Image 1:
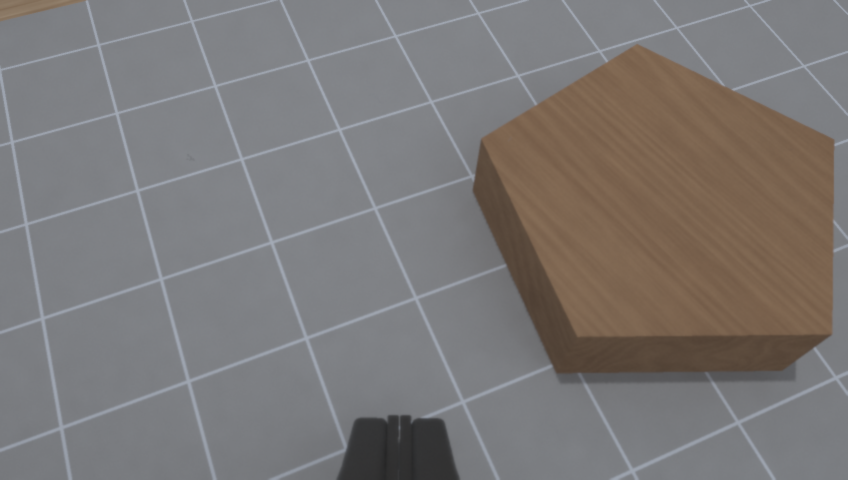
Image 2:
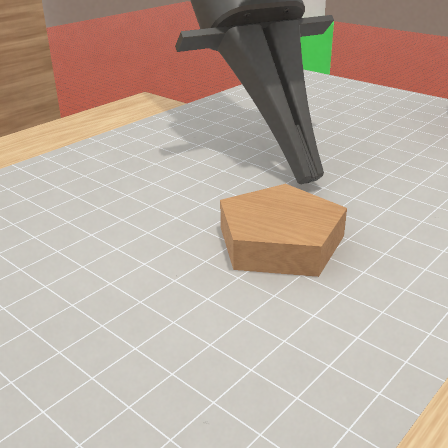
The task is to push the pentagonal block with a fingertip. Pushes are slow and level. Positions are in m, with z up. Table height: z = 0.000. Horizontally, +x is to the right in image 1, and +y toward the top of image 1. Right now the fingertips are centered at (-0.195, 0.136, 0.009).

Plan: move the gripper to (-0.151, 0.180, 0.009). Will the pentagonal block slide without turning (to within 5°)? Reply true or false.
true

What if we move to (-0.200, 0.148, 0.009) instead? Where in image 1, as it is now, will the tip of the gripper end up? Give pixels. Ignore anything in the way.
(372, 388)

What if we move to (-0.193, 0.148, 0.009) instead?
(407, 387)

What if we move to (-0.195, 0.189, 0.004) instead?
(403, 225)
